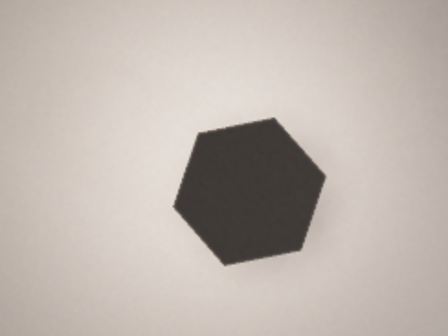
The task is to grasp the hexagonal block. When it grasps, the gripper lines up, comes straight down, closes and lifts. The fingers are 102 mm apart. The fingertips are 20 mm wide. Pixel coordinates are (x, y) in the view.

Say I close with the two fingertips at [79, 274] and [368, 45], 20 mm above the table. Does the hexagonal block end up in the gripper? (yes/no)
yes
